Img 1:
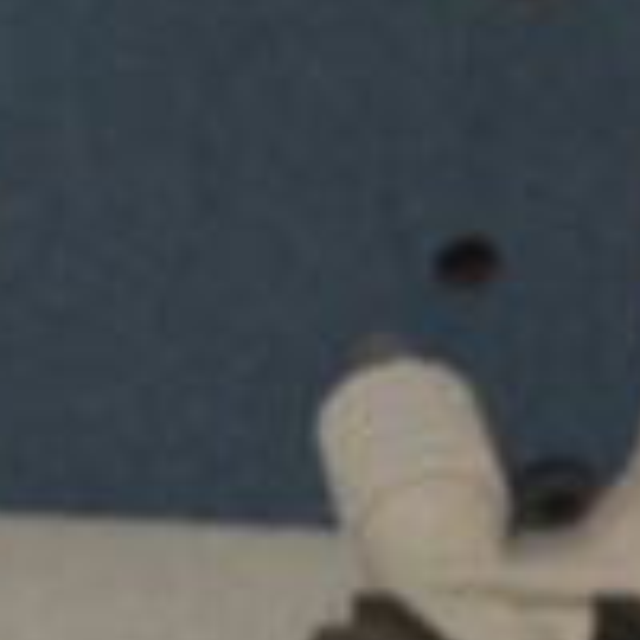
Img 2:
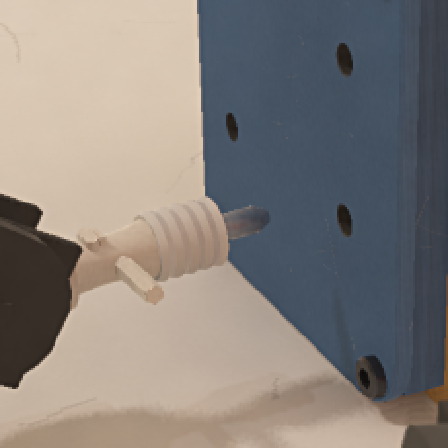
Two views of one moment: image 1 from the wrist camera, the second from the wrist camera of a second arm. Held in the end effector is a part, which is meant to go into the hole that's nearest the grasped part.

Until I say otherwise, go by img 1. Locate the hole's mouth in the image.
(466, 264)
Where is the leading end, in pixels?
(371, 340)
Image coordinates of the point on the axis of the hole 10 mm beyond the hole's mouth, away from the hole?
(488, 354)
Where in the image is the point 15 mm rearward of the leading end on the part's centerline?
(417, 490)
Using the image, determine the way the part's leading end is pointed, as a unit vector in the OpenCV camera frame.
[0.00, -0.62, 0.78]
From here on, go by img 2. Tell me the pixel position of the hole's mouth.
(344, 220)
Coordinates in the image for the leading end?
(266, 216)
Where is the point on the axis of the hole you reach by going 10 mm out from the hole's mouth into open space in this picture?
(277, 235)
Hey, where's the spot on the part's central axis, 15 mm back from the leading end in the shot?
(169, 242)
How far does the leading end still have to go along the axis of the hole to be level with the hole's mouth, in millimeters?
8.3 mm
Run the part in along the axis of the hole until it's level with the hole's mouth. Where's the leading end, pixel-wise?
(320, 204)
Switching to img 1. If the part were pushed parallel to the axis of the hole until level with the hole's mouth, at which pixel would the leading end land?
(358, 266)
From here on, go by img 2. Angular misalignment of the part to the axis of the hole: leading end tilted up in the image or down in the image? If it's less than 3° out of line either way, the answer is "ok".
ok
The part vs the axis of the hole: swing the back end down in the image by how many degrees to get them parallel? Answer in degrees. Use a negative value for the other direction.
-2
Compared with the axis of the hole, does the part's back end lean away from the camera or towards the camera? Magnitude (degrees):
4° towards
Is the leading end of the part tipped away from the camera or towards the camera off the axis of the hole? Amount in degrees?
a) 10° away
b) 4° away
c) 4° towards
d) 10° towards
b
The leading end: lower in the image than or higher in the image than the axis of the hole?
Higher
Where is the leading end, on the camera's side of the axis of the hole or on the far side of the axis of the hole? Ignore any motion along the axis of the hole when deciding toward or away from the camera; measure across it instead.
Far side
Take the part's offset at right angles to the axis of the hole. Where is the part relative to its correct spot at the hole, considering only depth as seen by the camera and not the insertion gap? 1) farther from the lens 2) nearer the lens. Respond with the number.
1
